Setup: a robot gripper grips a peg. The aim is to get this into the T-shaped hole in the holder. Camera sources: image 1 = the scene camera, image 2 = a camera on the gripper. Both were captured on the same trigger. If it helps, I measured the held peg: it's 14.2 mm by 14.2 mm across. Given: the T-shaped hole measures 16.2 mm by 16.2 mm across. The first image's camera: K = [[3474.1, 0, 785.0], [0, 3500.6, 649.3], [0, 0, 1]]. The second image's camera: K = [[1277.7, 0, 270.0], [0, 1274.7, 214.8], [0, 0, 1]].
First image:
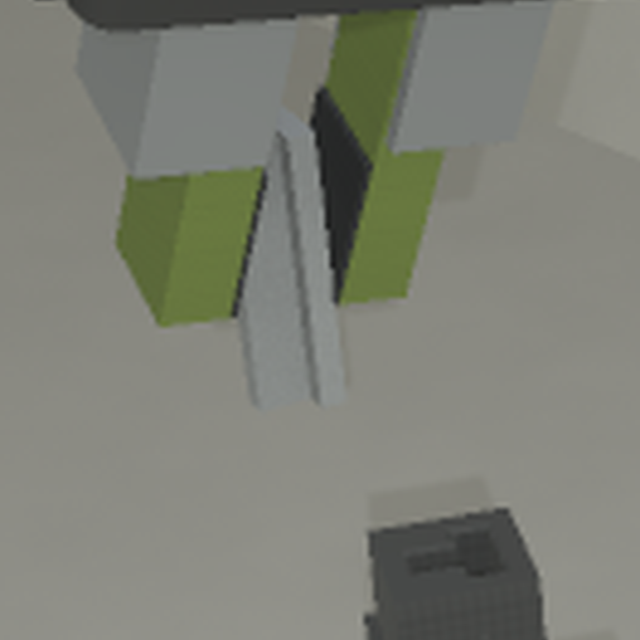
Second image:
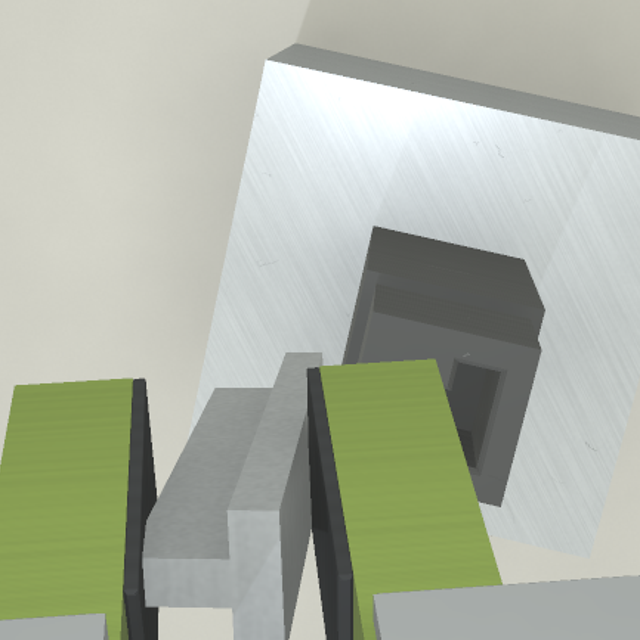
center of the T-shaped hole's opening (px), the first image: (452, 554)
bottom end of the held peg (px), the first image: (292, 396)
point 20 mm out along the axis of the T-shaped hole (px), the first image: (443, 456)
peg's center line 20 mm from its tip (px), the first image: (279, 292)
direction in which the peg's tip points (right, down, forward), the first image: [0.04, 0.84, 0.54]
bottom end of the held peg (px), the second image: (269, 405)
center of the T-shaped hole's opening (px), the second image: (437, 410)
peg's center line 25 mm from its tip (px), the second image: (243, 478)
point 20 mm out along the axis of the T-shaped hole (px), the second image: (440, 457)
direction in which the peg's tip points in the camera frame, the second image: [0.12, -0.18, 0.98]
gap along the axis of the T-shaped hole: 32.9 mm
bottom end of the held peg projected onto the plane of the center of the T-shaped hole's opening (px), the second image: (292, 336)
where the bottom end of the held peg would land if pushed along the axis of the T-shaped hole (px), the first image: (311, 560)
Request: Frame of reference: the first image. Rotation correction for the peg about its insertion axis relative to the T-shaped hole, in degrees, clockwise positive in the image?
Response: +14
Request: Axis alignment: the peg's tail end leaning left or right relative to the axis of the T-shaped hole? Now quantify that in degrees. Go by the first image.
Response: 1 degree left
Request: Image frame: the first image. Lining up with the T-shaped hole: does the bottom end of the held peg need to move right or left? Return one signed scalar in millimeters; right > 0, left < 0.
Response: 25.0
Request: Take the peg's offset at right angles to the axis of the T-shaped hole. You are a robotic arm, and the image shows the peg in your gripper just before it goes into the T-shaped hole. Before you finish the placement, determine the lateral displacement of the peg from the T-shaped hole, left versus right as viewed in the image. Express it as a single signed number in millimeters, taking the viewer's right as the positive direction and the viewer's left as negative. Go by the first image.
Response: -25.0 mm
